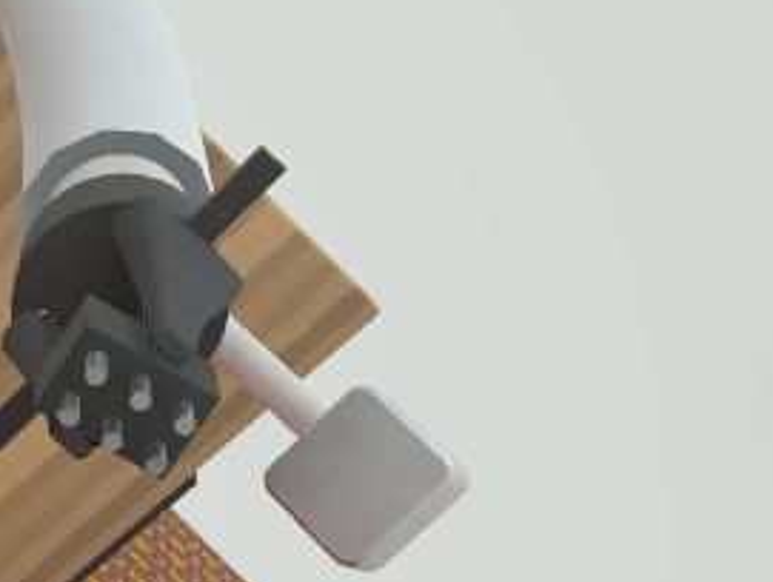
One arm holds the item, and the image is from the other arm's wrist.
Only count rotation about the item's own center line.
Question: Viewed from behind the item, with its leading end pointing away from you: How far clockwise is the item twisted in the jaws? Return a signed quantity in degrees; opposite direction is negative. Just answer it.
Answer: 12

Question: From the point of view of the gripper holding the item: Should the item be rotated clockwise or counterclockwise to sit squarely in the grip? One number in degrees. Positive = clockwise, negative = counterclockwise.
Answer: -12

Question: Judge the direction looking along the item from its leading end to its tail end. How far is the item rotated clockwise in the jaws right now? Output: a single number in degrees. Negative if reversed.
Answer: -12
